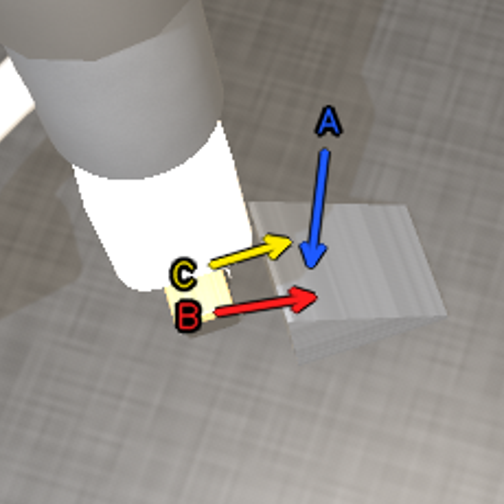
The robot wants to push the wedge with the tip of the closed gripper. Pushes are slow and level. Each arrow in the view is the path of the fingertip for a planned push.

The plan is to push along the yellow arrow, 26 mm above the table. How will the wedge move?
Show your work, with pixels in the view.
The push goes from (213, 264) to (286, 242).
In the view, it goes mostly right.
The center of mass is at (329, 276). Projected to the push's height, it's at (327, 265).
The push's line passes above the center of mass.
Pushing right, above the center of mass, turns it clockwise.
Answer: It slides, and turns clockwise by about 10° (seen from above).
